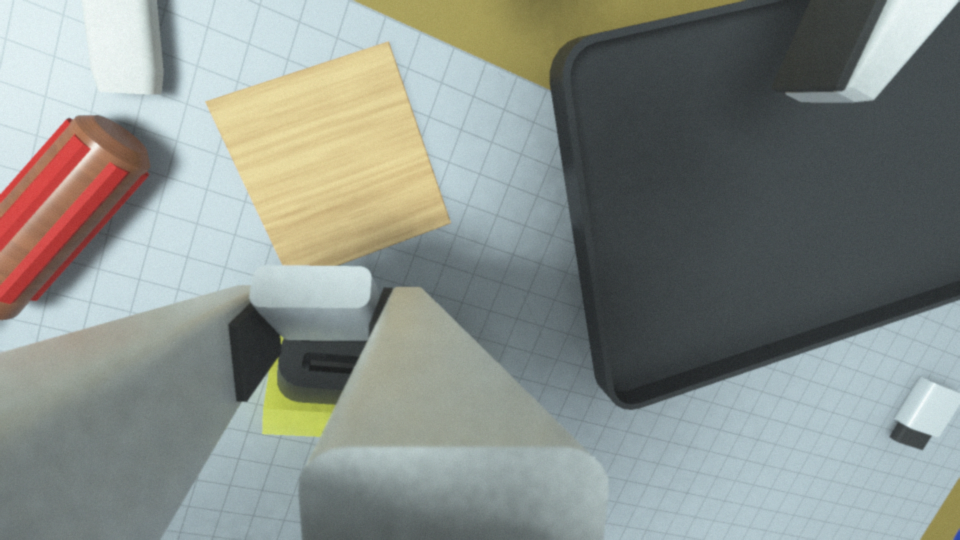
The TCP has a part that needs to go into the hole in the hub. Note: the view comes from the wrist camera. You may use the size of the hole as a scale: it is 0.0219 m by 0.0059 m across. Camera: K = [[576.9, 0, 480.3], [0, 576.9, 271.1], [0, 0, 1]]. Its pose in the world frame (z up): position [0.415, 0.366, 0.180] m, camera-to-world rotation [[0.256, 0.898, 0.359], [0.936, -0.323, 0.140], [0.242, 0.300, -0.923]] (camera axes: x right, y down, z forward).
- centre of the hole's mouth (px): (338, 363)
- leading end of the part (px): (340, 333)
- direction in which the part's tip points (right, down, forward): [-0.05, 0.39, 0.92]
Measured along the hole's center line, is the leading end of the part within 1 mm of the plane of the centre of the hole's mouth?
no
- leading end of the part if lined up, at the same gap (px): (352, 326)
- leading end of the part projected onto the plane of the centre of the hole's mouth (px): (328, 370)
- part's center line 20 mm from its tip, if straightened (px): (350, 301)
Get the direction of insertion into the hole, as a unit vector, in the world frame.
[0.63, -0.33, -0.70]
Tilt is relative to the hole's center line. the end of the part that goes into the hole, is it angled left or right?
right
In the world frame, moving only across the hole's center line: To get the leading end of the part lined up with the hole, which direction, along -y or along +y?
+y
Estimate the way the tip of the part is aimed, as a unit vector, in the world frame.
[0.67, -0.04, -0.74]
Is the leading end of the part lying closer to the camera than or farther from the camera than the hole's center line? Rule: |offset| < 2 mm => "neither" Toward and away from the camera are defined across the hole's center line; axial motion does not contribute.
closer
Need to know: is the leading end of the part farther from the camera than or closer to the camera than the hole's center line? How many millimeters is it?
3 mm closer
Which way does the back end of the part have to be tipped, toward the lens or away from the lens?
Away from the lens
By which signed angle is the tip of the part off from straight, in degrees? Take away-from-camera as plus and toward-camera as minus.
+9°
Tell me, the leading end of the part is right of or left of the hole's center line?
left
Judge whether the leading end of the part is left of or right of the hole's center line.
left
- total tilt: 17 degrees
